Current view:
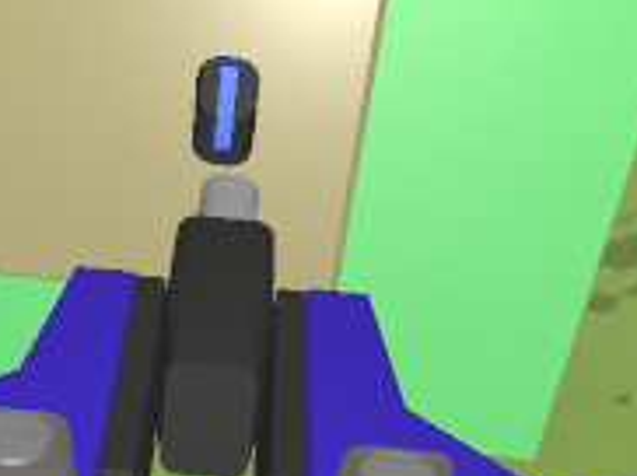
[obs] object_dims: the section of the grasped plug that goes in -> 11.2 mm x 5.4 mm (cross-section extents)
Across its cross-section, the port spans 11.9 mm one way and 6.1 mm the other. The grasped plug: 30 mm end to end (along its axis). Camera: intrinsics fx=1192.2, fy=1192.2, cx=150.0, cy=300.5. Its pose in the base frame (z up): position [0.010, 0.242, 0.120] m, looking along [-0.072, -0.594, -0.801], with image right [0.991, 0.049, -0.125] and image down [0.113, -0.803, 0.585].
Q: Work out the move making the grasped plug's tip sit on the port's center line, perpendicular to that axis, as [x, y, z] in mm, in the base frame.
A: [-1.5, 7.5, 0.0]

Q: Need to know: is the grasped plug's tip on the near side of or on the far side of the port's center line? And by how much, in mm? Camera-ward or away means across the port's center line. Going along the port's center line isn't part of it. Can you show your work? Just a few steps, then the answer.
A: Tip at [226, 224], port at [225, 112]
Gap along the axis ≈ 8.4 mm
Pushed straight in, it lands at [233, 180]
Its miss has a component of 65.7 px to the far side
Scale that way ≈ 8.79 px/mm
Offset = 65.7 / 8.79 = 7.5 mm
=> 7.5 mm to the far side

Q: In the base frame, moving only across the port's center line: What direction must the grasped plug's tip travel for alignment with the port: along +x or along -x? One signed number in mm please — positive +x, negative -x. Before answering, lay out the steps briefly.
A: Move right ≈ -1.8 mm, along [1.00, -0.04, 0.00]
Move to the far side ≈ -7.5 mm, along [-0.04, -1.00, 0.00]
x: -1.8 × 1.0 + -7.5 × -0.04 = -1.5 mm
=> -1.5

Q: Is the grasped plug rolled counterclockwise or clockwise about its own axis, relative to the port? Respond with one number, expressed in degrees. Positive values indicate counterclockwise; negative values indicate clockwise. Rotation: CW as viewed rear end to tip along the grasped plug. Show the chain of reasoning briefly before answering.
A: Across its tip, its midline runs from [198, 221] to [255, 226]
Matched to the port, that would run from [198, 221] to [255, 226]
So it's rolled about 0°
=> 0

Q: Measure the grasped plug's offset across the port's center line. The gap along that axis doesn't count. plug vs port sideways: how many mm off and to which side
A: 1.8 mm, right

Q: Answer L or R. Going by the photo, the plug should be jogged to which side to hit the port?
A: L

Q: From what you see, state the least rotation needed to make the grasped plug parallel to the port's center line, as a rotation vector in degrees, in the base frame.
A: [1, -1, 0]
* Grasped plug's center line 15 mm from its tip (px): [218, 313]
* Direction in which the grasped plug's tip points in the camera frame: [0.10, -0.57, 0.82]
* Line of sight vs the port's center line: 27°
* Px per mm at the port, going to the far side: 9.1
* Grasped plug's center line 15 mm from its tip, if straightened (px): [214, 316]
